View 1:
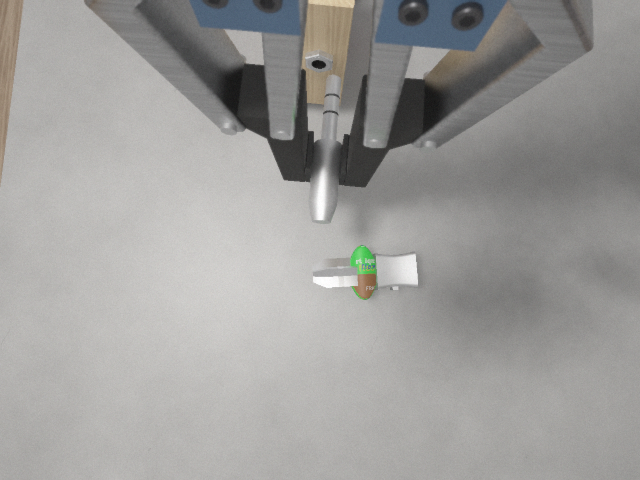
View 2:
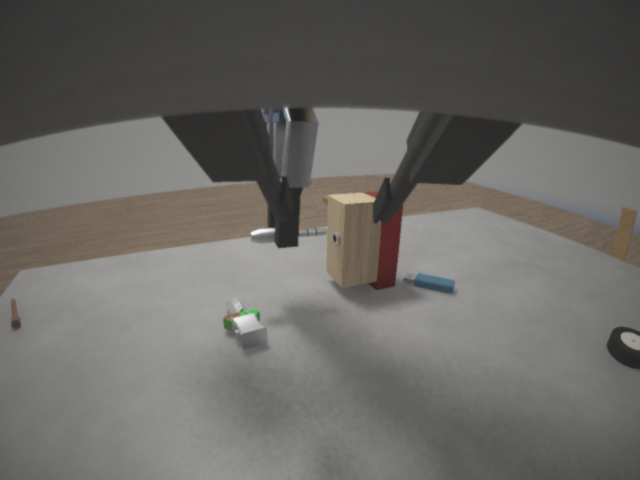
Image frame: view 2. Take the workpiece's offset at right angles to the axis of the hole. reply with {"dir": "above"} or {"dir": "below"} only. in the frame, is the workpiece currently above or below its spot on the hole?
{"dir": "above"}

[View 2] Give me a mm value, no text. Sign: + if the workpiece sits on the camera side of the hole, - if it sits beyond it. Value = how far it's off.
10.6

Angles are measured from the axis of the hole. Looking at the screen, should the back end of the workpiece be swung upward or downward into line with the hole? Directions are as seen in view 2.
downward

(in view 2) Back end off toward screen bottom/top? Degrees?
Toward screen top, 2°
